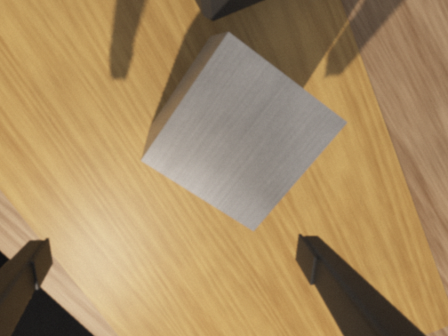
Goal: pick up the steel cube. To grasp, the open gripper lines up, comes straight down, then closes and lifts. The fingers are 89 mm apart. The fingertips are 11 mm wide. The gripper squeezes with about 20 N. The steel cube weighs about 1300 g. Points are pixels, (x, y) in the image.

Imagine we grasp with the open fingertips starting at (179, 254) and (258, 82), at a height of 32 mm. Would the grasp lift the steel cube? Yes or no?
No
